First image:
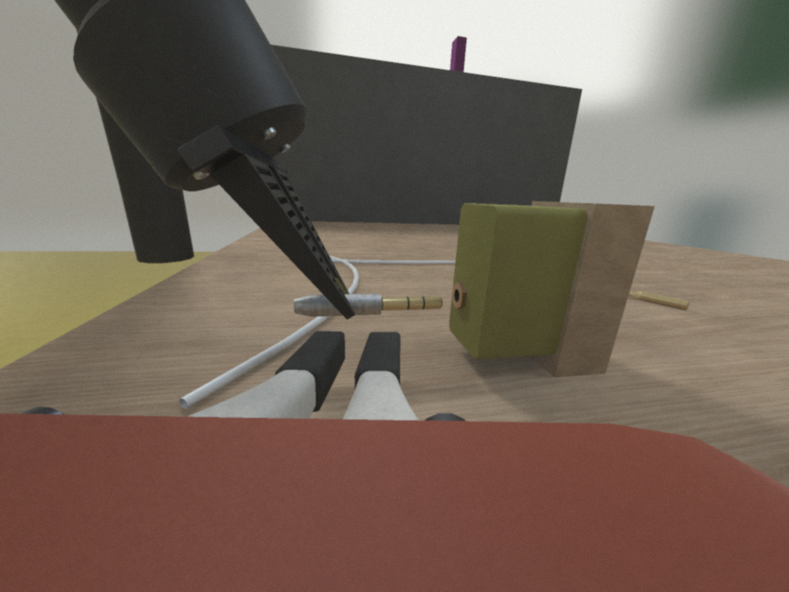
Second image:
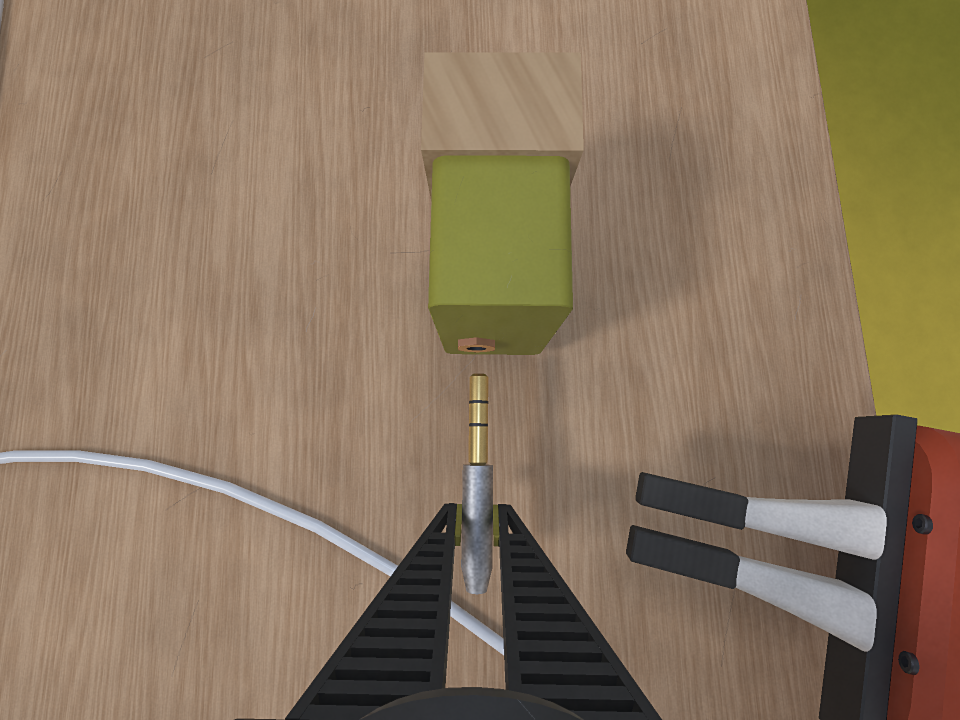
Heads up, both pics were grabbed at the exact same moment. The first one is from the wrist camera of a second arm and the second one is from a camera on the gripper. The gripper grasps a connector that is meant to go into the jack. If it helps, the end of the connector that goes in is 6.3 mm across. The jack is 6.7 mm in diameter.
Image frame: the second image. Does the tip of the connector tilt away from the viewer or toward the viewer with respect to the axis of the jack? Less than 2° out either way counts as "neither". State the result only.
neither
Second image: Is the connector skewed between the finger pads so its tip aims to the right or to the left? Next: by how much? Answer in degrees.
0°
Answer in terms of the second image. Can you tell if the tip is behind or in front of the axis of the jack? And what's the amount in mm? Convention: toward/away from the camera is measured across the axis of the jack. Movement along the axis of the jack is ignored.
Behind, 3.1 mm
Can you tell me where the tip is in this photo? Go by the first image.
(441, 302)
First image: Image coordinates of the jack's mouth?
(456, 295)
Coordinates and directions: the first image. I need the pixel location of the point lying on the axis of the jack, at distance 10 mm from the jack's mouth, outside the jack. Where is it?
(437, 296)
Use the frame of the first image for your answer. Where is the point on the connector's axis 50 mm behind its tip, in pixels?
(336, 305)
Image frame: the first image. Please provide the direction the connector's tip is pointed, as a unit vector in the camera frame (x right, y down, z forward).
[0.98, -0.02, 0.19]
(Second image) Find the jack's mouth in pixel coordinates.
(476, 348)
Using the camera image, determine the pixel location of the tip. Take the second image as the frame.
(479, 374)
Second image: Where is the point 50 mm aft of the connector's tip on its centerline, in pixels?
(477, 529)
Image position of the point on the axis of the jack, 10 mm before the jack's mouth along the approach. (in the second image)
(476, 378)
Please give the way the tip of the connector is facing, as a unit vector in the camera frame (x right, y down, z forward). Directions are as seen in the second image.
[0.01, -0.99, 0.17]
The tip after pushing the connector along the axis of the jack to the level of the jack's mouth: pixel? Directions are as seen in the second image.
(479, 350)
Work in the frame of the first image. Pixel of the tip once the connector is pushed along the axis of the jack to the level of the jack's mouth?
(456, 302)
